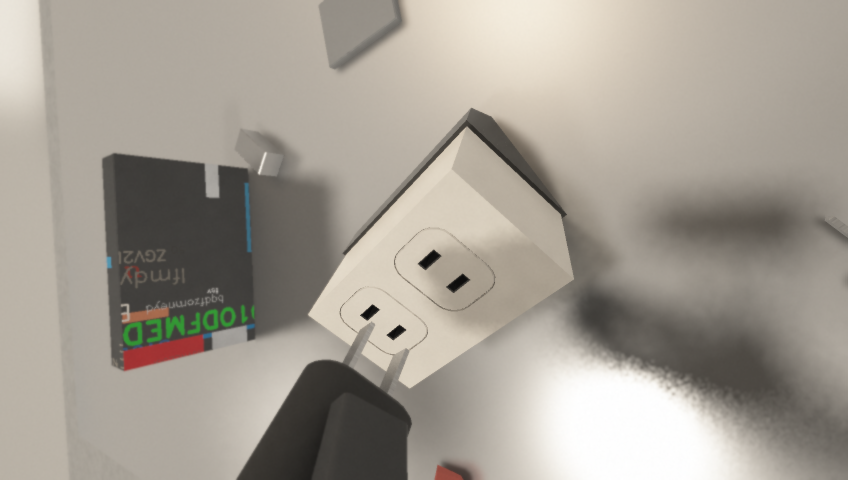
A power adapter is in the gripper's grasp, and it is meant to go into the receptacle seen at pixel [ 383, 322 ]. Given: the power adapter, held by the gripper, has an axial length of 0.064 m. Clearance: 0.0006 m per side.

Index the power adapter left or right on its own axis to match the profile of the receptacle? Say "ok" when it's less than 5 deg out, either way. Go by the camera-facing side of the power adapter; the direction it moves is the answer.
ok

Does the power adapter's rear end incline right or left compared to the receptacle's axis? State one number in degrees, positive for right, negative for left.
-4

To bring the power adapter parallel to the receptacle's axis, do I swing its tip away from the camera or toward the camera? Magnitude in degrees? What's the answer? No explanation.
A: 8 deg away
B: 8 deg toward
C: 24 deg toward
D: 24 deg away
A

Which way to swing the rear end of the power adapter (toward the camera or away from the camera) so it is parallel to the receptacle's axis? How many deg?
8 deg toward

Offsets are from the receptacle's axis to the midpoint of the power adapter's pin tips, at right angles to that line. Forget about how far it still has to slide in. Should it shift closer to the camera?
No

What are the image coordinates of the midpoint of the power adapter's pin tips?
(385, 339)

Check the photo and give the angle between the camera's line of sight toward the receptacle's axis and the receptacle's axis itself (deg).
46

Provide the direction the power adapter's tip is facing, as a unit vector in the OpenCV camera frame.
[0.29, -0.59, 0.76]

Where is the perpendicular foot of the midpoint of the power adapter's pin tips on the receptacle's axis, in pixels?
(360, 380)

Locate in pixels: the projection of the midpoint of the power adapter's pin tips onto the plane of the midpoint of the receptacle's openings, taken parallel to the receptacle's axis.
(406, 283)
